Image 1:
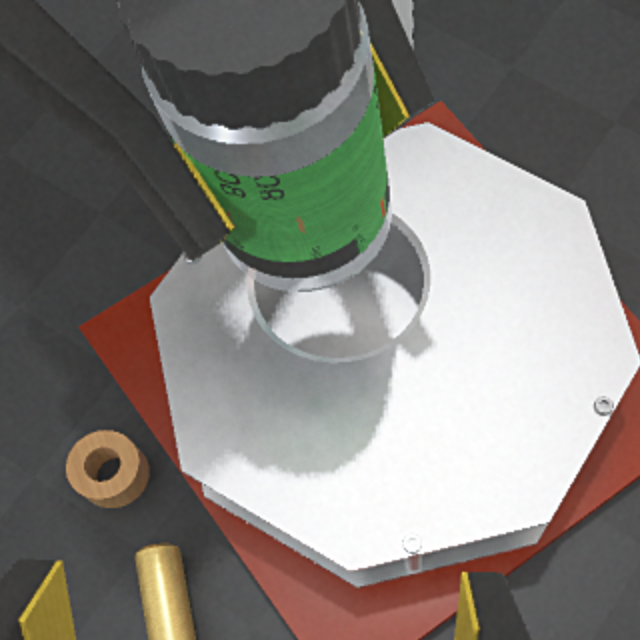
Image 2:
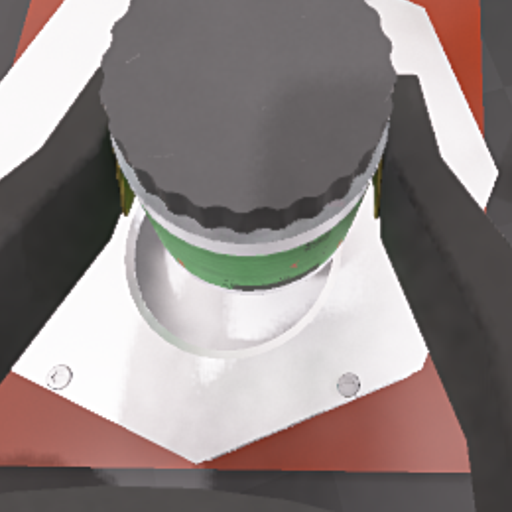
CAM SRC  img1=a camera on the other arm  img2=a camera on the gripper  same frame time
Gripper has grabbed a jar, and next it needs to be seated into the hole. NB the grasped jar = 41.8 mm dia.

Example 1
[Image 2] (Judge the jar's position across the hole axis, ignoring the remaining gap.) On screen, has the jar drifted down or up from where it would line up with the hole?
Up
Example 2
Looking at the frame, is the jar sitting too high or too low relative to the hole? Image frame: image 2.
Too high
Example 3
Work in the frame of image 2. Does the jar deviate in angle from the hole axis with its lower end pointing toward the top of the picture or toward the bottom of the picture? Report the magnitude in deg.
1 deg up
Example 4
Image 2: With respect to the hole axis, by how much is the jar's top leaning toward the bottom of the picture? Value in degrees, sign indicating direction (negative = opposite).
1
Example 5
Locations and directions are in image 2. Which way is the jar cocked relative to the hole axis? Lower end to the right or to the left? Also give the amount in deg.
3 deg left
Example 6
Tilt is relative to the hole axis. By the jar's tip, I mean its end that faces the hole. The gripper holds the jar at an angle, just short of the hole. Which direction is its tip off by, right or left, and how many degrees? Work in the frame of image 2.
Left, 3 degrees
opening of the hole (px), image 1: (338, 278)
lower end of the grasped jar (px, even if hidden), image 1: (307, 219)
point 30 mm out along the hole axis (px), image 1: (326, 211)
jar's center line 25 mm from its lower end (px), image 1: (284, 146)
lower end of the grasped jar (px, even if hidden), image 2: (257, 194)
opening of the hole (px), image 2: (235, 244)
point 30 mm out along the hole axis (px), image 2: (224, 213)
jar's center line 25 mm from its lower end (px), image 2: (256, 157)
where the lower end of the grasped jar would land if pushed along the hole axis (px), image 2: (265, 234)
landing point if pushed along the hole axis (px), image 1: (324, 298)
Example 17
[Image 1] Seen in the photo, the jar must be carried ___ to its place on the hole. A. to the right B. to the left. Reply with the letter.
A
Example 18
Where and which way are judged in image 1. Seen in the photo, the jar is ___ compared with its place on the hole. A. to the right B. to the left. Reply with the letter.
B
